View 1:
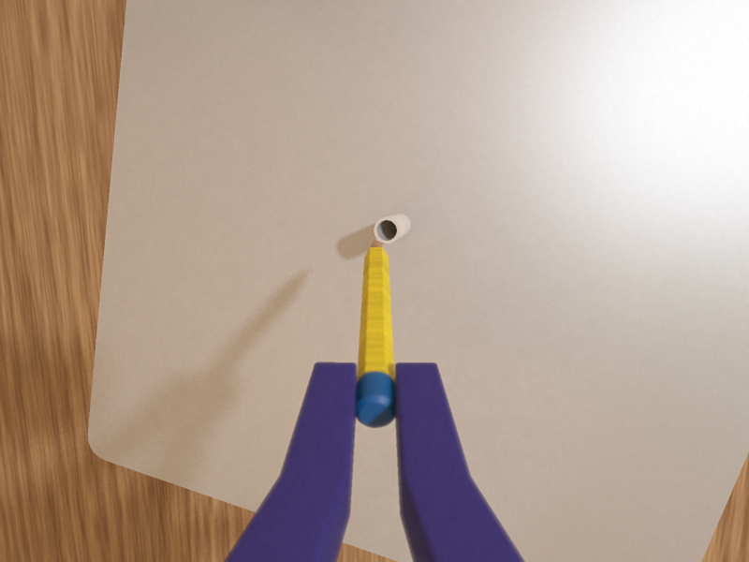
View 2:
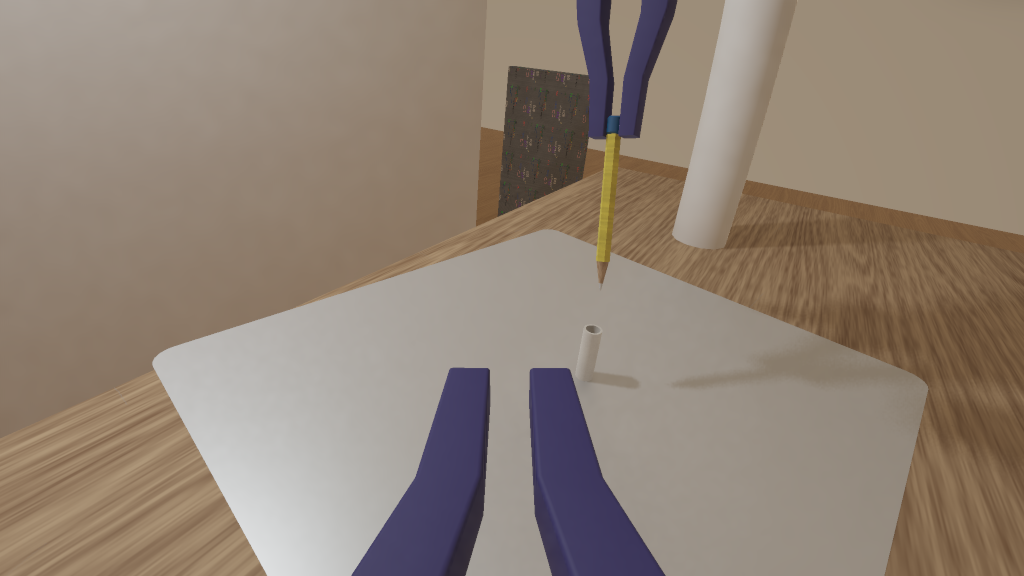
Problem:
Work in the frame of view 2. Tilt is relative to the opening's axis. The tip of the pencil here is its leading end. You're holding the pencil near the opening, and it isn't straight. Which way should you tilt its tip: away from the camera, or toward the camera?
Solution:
away
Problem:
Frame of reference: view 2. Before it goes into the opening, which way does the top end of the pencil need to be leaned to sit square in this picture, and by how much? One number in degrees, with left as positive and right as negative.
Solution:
-6.0°
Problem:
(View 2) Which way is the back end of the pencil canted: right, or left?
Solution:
It's canted left.
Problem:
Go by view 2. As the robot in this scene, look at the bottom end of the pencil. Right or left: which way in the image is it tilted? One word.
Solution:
right
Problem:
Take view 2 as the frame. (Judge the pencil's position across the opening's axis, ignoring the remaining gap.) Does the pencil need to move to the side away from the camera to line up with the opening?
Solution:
No
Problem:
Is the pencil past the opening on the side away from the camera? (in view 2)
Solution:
Yes
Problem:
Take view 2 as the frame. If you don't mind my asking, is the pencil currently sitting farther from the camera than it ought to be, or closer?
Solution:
farther
